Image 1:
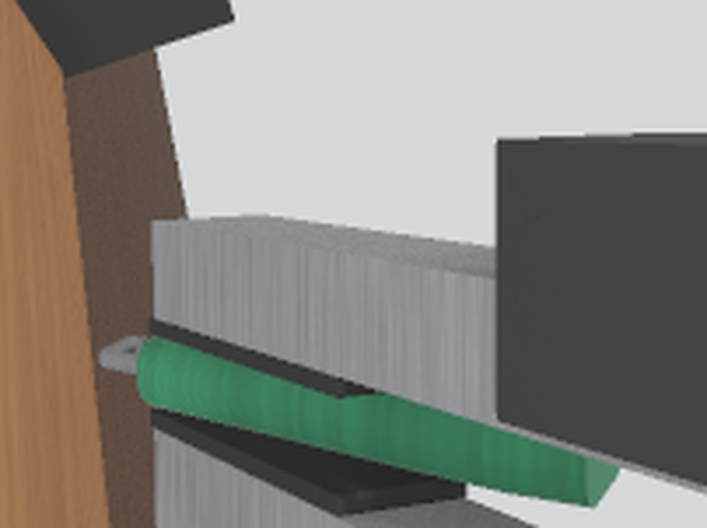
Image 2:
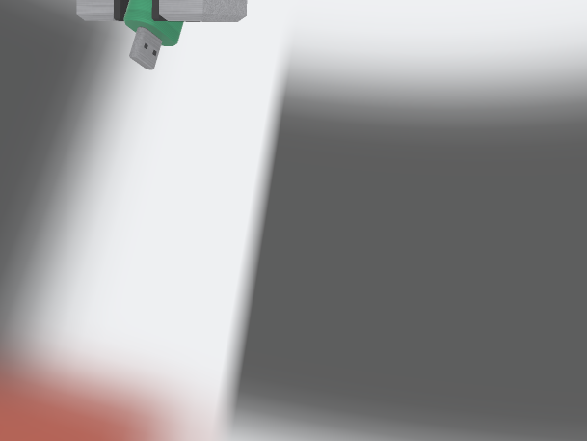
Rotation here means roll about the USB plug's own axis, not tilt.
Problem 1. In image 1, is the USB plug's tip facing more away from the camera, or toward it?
Away
